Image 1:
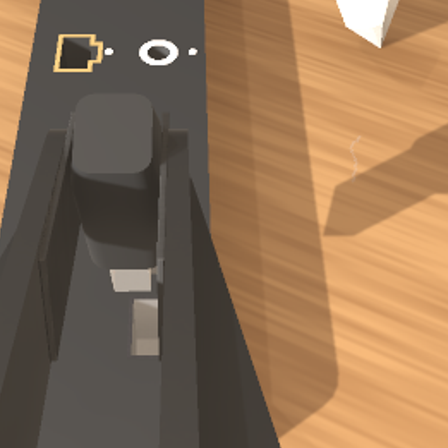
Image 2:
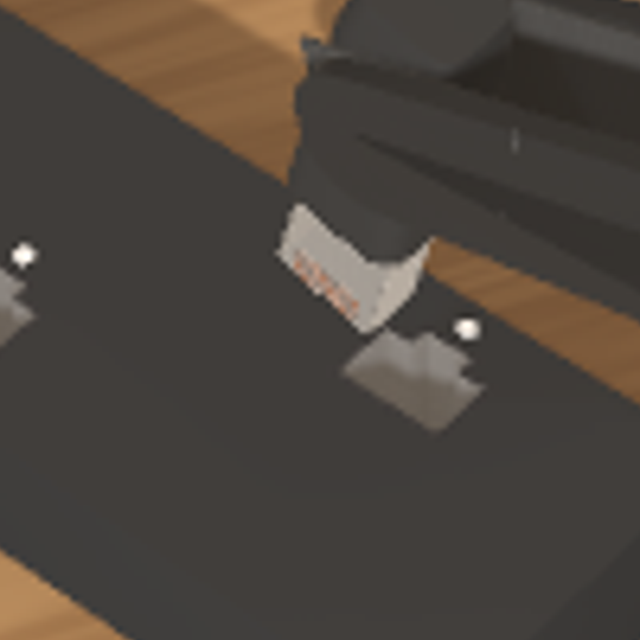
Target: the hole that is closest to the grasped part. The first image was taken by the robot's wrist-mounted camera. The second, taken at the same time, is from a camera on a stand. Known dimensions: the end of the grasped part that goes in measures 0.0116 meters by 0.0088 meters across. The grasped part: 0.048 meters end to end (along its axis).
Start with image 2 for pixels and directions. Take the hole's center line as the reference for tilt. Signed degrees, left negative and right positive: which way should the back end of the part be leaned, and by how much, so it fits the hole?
-11°

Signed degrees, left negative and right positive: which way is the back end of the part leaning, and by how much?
+11°

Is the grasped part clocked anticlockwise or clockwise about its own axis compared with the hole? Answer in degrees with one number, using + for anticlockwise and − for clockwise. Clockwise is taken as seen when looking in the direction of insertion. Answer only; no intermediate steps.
0

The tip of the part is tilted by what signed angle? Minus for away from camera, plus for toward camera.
-10°

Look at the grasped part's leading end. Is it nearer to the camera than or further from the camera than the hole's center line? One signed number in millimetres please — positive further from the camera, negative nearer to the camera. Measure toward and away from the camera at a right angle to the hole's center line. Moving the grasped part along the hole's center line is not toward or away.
1.4

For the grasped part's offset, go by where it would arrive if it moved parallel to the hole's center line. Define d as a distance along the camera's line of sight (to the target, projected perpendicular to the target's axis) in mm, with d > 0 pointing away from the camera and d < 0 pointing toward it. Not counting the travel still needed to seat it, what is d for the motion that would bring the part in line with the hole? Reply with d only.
-1.4

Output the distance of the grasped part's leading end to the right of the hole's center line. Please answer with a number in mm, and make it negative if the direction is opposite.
-6.3

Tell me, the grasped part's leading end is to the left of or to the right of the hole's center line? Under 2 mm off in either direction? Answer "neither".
left
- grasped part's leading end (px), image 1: (133, 261)
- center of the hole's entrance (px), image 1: (151, 326)
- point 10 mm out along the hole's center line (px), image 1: (149, 298)
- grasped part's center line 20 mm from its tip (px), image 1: (126, 218)
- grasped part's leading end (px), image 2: (344, 278)
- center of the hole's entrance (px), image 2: (411, 380)
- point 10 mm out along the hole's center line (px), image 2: (410, 312)
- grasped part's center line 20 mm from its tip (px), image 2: (380, 167)
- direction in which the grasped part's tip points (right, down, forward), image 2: [-0.09, 0.63, 0.77]
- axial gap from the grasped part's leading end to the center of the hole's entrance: 13.4 mm
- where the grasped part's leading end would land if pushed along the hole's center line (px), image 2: (346, 369)
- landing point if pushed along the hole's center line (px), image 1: (136, 301)
